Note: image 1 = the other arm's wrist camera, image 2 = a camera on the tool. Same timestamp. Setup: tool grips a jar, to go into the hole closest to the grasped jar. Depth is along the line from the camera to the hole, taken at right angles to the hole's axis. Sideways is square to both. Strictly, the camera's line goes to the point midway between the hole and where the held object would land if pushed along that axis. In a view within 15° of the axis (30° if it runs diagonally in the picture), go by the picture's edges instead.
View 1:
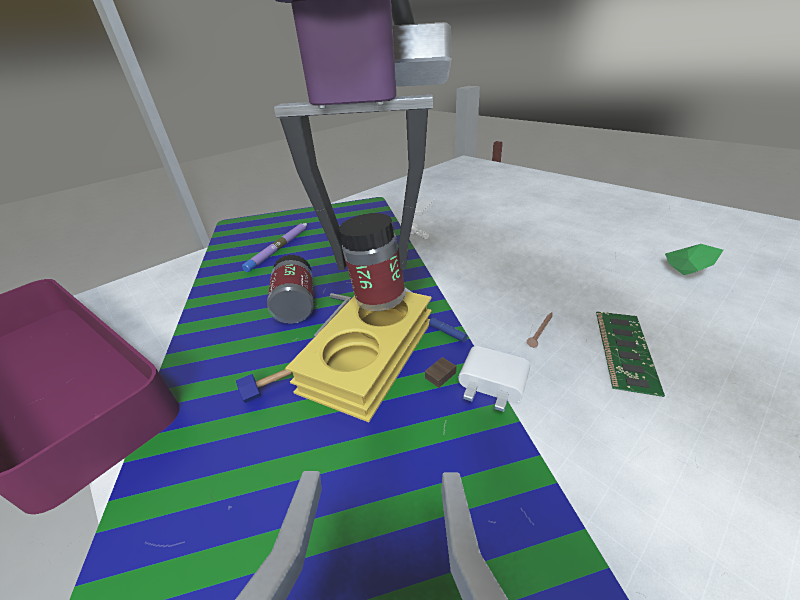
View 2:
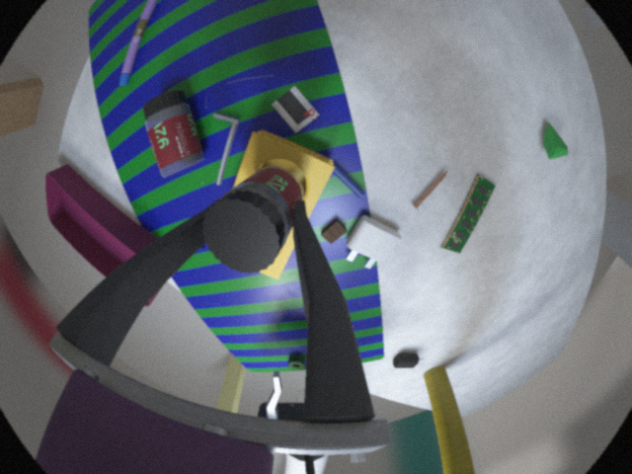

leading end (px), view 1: (381, 297)
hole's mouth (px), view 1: (383, 309)
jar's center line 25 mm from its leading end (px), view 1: (375, 272)
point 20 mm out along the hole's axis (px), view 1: (380, 289)
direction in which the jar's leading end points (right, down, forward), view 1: [0.15, 0.81, 0.57]
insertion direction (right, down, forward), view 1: [0.06, 0.81, 0.59]
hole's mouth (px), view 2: (278, 186)
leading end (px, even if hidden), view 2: (275, 193)
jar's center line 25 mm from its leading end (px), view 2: (265, 206)
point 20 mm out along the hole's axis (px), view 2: (274, 194)
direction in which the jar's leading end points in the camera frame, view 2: [0.10, -0.48, 0.87]
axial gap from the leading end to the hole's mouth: 13 mm
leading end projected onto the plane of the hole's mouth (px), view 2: (278, 188)
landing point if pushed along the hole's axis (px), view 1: (382, 310)
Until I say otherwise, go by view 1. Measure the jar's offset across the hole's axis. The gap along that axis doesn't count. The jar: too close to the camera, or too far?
Too close
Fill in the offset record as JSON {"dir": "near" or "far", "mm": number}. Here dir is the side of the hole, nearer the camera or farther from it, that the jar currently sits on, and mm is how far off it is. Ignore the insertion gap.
{"dir": "near", "mm": 1}
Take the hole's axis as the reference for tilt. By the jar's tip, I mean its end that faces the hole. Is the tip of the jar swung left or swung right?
It's swung right.
